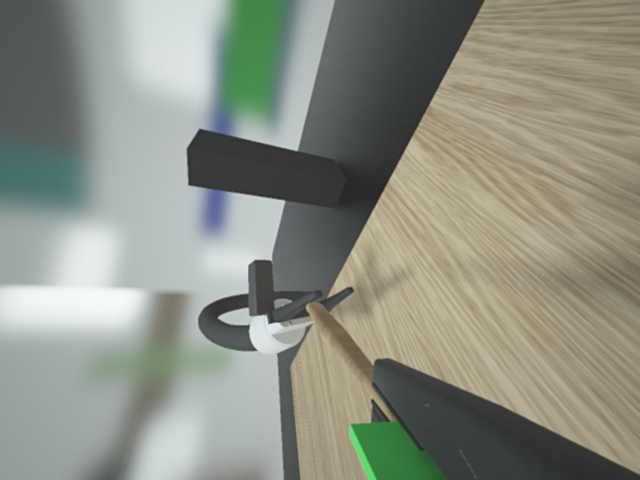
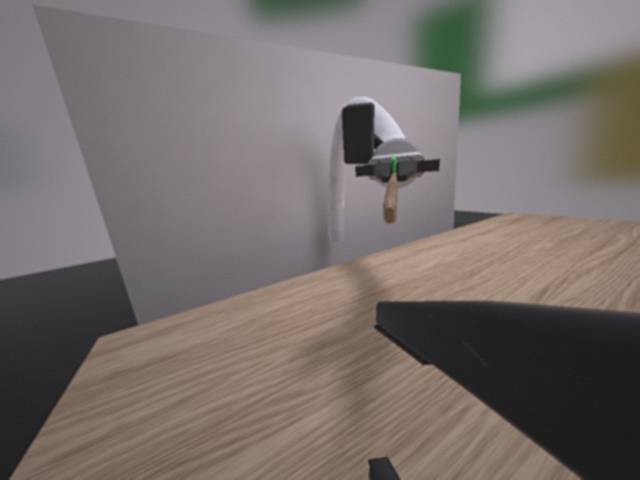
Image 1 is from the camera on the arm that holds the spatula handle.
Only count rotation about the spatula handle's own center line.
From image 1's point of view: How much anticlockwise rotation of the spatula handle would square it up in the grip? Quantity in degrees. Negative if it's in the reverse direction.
2

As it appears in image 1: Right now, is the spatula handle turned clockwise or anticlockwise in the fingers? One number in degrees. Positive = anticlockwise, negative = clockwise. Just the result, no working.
-2
